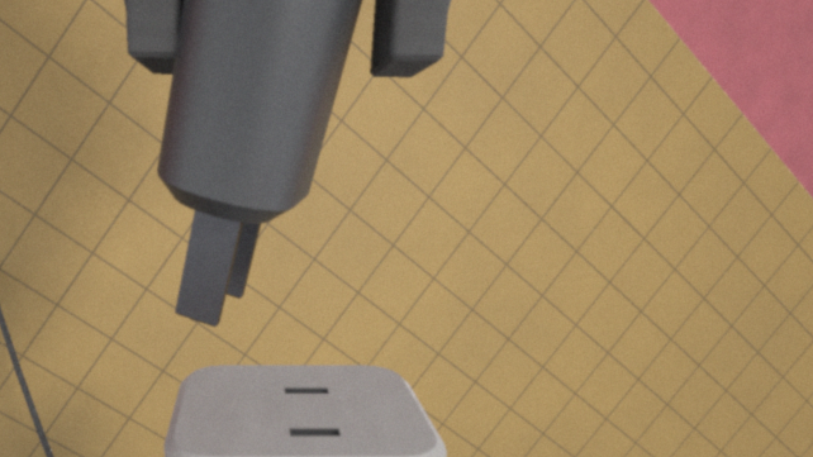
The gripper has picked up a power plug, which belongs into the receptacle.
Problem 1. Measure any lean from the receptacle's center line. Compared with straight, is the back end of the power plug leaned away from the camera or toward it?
Toward the camera
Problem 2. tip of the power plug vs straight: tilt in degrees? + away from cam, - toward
+5°
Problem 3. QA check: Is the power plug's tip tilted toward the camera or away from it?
The tip is tilted 5° away from the camera.
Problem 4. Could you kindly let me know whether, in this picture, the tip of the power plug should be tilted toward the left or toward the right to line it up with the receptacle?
The tip should be tilted toward the right.
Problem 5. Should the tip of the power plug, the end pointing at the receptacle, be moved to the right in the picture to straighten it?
Yes
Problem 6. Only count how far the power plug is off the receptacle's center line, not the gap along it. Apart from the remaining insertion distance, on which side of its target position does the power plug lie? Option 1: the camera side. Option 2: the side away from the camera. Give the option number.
2
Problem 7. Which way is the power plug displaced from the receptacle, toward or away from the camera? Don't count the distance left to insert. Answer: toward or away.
away
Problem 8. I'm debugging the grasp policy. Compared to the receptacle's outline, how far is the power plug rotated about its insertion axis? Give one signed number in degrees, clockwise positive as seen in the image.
15°
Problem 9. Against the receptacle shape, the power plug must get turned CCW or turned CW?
CCW
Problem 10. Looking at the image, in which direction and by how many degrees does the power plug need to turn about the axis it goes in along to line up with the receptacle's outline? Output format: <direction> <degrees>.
counterclockwise 15
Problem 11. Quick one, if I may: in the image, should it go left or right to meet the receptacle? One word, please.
right
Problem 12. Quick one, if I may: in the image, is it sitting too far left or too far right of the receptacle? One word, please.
left
